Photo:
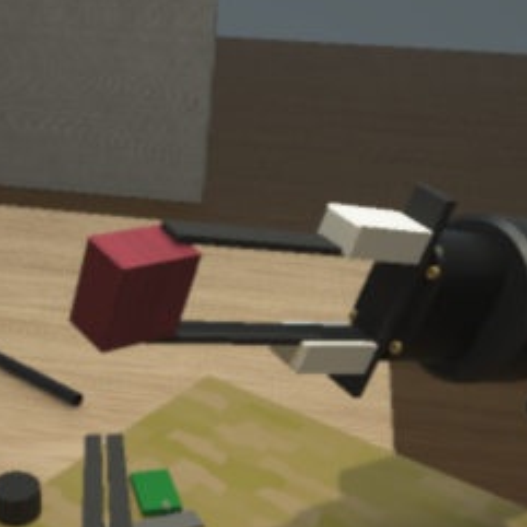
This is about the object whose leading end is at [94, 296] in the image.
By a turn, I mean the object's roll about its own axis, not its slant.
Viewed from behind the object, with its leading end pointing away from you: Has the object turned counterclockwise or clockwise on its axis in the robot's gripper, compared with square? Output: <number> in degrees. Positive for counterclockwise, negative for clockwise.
5.3
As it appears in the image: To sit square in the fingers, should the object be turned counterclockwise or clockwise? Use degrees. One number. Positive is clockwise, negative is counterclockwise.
-5.3
